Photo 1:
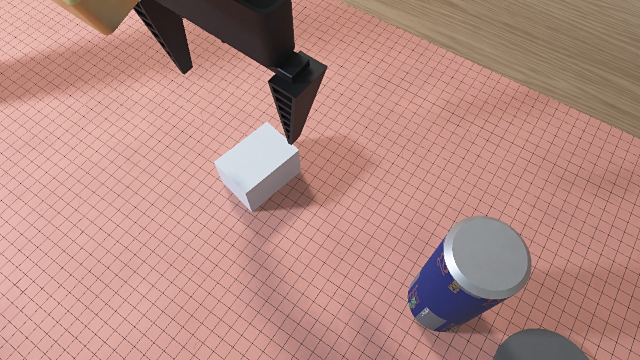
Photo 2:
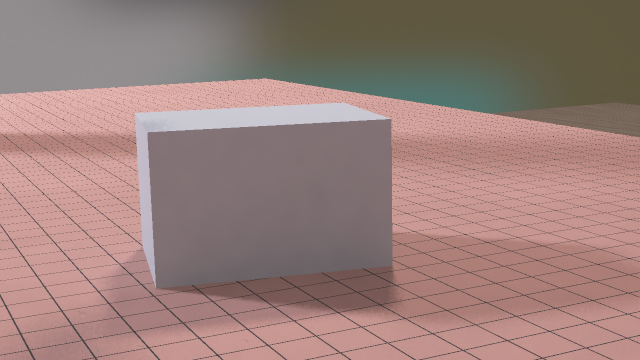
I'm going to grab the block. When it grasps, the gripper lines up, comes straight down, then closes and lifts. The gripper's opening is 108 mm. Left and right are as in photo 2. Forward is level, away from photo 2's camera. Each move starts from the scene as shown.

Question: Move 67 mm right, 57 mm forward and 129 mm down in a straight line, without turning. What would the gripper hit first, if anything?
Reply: The table

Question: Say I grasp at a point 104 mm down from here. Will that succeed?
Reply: Yes.

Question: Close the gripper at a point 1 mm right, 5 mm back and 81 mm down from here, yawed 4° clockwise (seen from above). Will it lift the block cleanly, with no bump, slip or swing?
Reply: Yes.

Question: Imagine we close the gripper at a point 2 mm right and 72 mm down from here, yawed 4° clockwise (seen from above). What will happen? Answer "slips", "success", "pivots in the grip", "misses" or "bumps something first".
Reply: misses

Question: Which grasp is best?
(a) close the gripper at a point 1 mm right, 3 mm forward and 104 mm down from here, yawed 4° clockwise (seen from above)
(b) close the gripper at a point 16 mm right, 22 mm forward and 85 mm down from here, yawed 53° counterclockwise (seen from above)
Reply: (a)

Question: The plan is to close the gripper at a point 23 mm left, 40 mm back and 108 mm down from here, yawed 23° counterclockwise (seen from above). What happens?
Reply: A finger catches its edge, and pushes it aside.

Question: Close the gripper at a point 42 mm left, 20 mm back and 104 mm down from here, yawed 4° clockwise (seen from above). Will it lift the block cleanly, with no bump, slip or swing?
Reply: No

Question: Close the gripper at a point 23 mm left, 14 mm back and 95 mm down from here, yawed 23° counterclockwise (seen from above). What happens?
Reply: It slips out as the fingers close.

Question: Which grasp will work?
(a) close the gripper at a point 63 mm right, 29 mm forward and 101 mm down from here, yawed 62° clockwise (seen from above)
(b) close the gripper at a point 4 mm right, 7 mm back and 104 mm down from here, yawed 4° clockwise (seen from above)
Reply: (b)

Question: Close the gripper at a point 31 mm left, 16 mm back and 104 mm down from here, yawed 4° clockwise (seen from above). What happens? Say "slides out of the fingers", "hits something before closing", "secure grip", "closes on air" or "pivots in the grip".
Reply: secure grip

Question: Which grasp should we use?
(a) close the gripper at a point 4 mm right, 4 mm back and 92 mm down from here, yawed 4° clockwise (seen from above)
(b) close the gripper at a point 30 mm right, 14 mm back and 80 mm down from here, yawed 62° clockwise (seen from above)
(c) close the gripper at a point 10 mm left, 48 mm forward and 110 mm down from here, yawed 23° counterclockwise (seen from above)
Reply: (a)
